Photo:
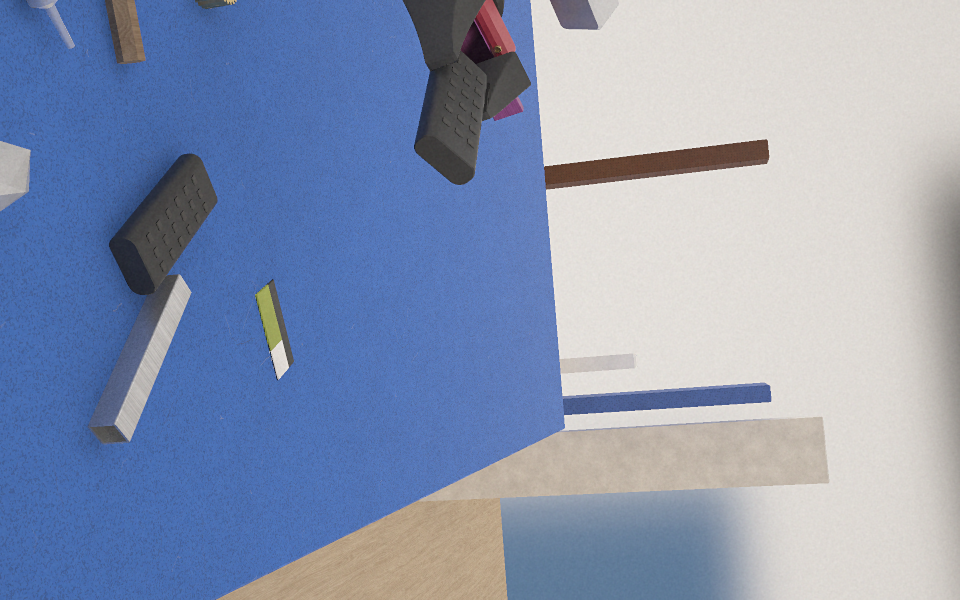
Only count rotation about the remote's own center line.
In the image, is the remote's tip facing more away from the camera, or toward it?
toward
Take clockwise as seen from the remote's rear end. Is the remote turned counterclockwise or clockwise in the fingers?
clockwise
